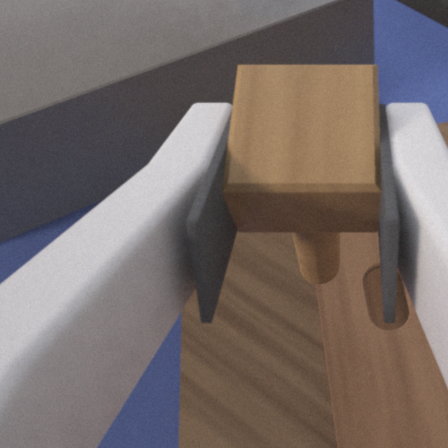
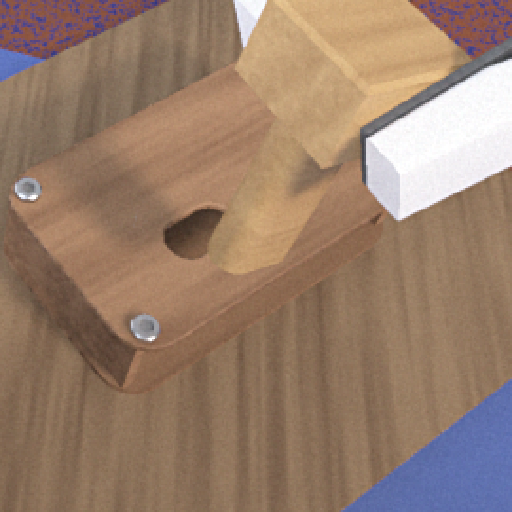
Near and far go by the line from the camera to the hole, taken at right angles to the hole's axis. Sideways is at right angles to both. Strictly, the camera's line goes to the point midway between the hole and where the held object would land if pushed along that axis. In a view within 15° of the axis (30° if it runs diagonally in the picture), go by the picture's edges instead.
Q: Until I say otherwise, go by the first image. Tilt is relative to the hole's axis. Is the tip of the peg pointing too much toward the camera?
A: No

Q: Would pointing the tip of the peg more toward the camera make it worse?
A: No

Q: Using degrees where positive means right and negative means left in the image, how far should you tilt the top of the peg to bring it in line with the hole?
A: -2°

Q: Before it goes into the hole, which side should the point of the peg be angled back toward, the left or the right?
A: It should be angled back toward the right.

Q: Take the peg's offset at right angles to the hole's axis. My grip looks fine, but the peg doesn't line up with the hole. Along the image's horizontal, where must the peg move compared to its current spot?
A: To the right of it.

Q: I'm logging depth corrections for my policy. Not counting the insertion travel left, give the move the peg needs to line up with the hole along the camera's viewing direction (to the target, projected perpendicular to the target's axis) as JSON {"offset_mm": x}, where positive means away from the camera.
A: {"offset_mm": -5.2}

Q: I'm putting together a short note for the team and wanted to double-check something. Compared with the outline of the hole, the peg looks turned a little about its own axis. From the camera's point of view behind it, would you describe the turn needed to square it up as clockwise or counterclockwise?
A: Counterclockwise

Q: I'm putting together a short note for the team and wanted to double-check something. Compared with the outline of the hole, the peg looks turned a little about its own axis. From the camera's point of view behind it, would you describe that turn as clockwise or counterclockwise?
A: Clockwise
